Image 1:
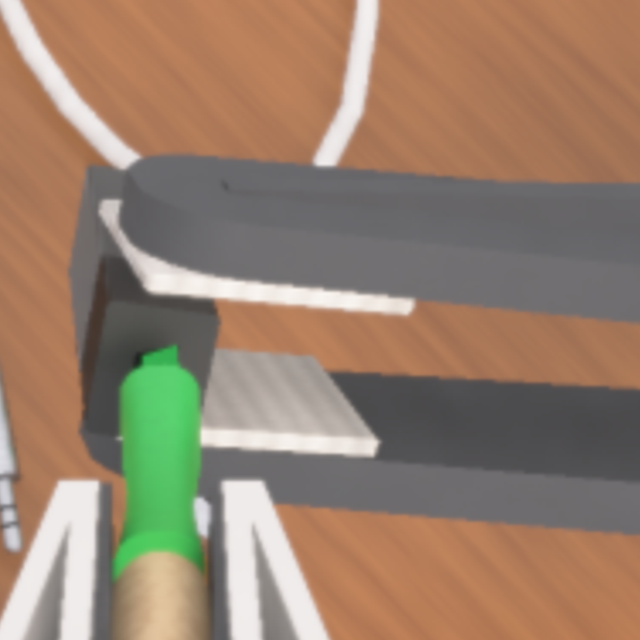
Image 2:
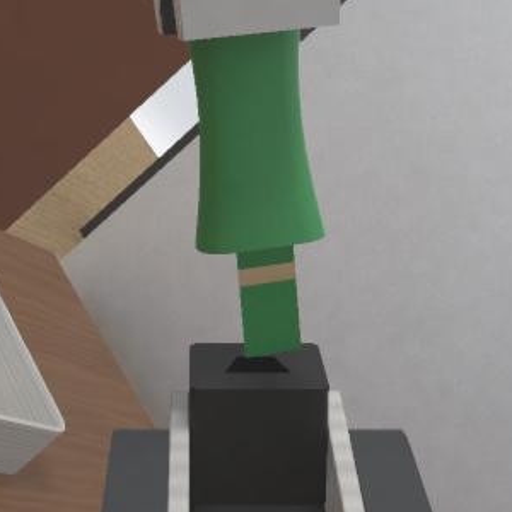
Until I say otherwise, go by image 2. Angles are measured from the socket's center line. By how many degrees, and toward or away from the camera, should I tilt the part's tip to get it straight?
3 degrees, away from the camera.
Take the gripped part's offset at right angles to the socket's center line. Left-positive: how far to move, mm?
1 mm
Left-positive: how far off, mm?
-1 mm
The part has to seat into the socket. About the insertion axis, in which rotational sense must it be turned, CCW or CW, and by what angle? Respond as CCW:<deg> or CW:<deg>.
CW:12
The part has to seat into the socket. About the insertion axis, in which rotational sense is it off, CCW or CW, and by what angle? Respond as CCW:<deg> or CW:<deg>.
CCW:12
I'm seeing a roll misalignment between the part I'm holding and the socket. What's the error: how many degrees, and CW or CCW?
12° CCW
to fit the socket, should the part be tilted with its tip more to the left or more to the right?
left
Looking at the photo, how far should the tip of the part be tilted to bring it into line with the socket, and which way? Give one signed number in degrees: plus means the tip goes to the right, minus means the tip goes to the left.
-5°
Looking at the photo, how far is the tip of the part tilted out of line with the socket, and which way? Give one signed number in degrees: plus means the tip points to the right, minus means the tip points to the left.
5°
